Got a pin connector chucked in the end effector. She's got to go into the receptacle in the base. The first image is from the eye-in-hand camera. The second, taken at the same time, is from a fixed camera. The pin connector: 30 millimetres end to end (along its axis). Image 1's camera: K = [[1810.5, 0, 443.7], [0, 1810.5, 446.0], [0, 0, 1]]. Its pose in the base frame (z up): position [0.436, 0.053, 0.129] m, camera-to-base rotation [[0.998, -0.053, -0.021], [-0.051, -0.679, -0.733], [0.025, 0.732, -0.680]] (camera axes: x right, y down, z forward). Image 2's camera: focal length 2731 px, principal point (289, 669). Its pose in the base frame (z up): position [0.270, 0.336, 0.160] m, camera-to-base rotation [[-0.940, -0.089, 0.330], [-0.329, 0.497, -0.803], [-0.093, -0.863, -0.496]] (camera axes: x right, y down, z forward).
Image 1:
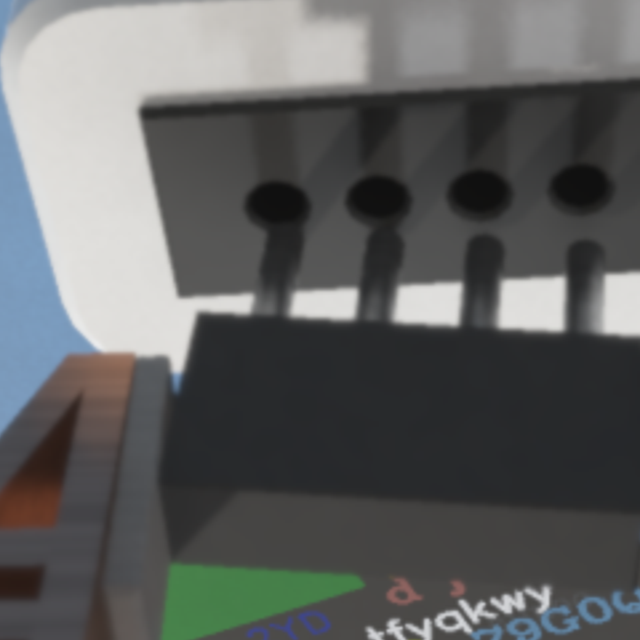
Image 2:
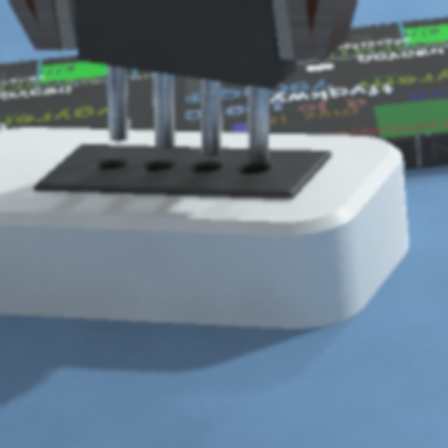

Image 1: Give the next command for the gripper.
Swing the pin connector's tail end 6° right, pivoting on its leading end. Turn it 3° counterclockwise, as seen from its tail end. Shift the pin connector 4 mm towards the camera. Then guide it straight in.
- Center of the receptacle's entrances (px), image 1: (429, 198)
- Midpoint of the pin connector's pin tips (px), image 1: (435, 246)
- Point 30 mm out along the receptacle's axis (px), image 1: (437, 482)
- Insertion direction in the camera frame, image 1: [-0.02, -0.73, 0.68]
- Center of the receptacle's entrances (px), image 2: (182, 166)
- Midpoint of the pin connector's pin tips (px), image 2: (188, 149)
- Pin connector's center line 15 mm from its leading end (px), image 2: (186, 56)
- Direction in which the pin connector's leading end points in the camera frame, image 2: [0.00, 0.85, 0.52]
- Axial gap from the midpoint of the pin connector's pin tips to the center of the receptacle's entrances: 2 mm
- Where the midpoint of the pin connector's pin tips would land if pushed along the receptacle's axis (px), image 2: (189, 158)
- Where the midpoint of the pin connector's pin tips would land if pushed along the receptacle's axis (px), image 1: (434, 233)
